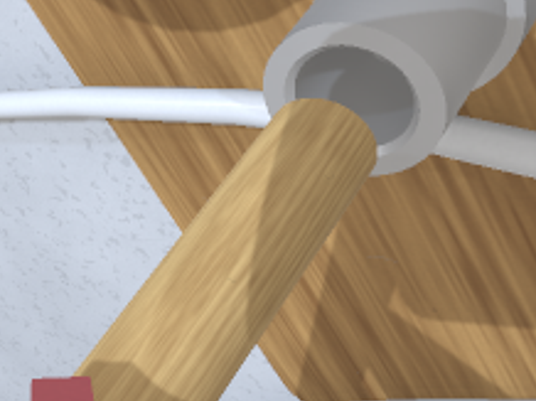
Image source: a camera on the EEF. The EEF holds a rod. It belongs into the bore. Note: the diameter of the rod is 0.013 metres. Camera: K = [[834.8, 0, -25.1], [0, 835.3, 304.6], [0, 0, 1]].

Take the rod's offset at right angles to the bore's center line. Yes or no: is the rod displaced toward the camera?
Yes

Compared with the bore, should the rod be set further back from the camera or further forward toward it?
Further back

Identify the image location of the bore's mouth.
(348, 103)

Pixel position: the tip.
(325, 138)

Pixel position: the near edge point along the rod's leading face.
(347, 108)

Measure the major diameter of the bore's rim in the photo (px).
123

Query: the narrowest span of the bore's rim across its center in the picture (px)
95

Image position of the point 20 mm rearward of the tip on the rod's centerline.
(244, 250)

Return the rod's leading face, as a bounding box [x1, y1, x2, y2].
[281, 100, 372, 175]

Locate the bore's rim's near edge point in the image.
(378, 62)

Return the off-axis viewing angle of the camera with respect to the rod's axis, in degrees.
45

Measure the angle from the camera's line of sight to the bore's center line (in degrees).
42

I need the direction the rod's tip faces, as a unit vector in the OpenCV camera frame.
[0.61, -0.69, 0.39]

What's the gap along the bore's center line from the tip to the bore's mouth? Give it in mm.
8 mm

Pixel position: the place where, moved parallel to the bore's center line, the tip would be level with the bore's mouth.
(353, 100)
